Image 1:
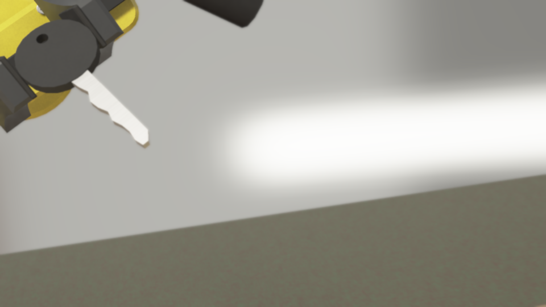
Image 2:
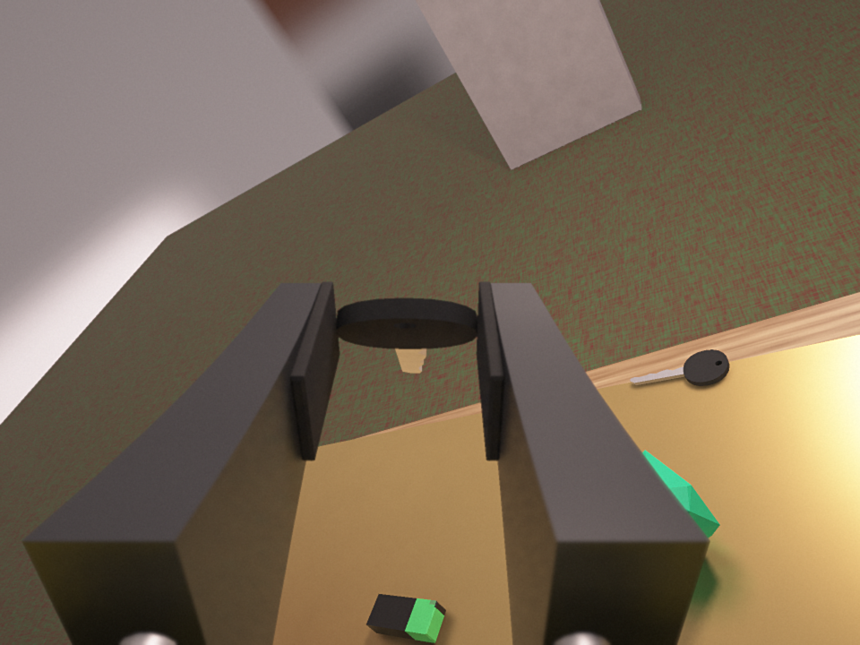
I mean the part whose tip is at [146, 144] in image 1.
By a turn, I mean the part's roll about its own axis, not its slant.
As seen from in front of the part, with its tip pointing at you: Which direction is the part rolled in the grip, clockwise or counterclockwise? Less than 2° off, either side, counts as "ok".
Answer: ok
